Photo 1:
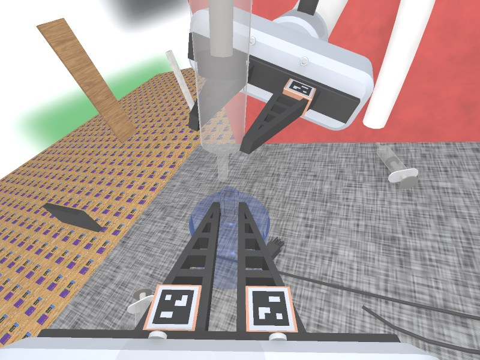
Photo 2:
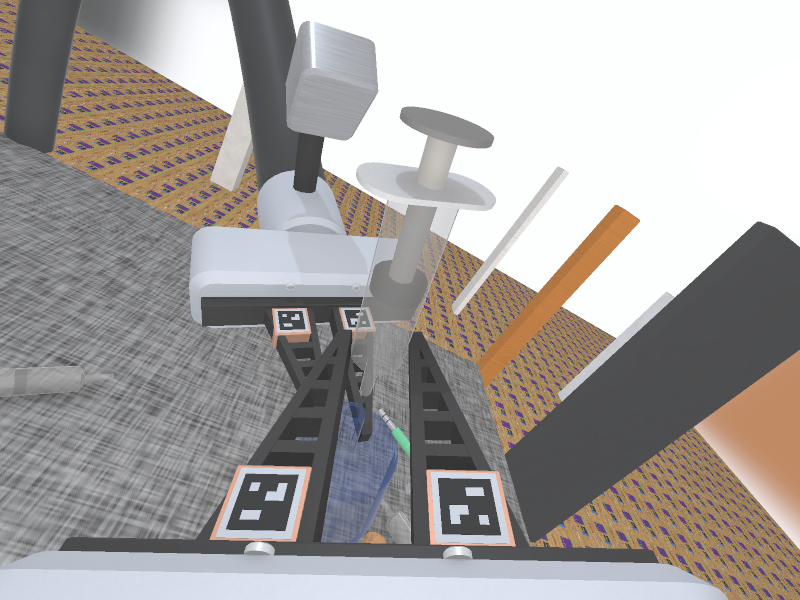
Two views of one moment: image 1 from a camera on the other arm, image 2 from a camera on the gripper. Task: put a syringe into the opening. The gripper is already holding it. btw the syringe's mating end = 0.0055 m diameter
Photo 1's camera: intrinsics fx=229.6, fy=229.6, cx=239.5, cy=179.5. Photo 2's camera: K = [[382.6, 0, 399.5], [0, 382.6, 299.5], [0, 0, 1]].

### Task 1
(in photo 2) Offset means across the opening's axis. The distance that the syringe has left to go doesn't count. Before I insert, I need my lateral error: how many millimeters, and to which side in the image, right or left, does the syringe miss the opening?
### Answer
2.2 mm, right
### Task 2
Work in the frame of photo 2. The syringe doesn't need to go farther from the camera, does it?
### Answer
No, it doesn't.
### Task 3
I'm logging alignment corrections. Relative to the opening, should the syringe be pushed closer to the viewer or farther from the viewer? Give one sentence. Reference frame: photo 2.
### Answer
It should be pushed closer to the viewer.
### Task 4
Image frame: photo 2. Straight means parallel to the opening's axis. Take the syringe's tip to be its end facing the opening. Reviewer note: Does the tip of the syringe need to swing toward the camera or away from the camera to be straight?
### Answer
The tip needs to swing 3° toward the camera.
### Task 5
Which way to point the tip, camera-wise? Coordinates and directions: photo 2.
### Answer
Toward the camera.
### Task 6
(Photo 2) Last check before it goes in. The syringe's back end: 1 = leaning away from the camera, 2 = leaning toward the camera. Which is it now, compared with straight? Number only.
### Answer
2
